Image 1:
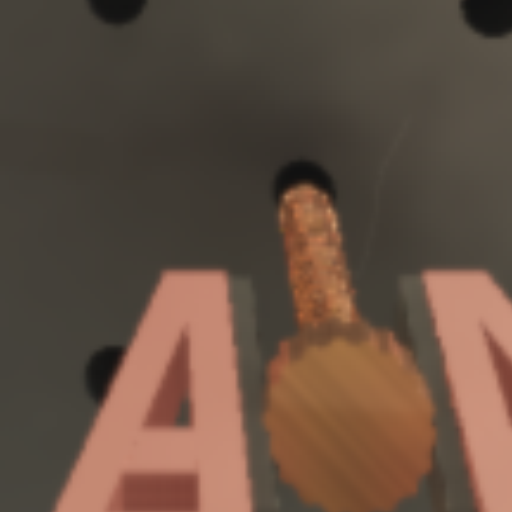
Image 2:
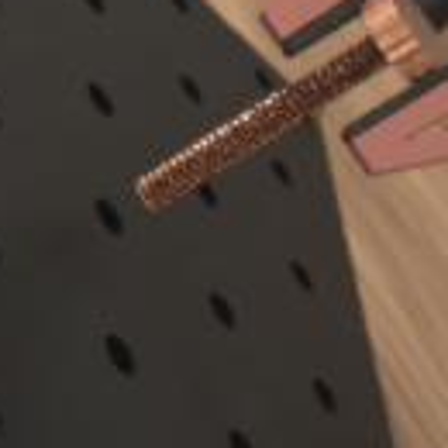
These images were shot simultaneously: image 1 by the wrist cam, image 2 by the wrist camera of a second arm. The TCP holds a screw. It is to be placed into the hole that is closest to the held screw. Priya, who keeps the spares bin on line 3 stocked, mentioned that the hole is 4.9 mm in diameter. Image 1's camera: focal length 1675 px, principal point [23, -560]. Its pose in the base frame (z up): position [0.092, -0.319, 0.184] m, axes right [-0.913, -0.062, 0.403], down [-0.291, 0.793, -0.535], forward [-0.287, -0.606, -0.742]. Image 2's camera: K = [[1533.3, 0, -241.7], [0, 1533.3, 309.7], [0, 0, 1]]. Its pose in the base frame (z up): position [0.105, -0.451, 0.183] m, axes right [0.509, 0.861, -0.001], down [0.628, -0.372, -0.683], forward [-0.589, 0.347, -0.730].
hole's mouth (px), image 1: [303, 192]
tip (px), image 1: [306, 212]
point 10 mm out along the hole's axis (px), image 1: [313, 241]
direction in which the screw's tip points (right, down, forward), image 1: [0.09, 0.09, 0.99]
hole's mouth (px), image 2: [109, 216]
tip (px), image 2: [145, 196]
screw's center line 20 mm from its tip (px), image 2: [303, 97]
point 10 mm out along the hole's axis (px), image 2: [183, 171]
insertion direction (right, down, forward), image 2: [-0.66, 0.46, 0.59]
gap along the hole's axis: 5.0 mm
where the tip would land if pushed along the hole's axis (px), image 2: [109, 218]
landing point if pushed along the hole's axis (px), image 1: [301, 189]
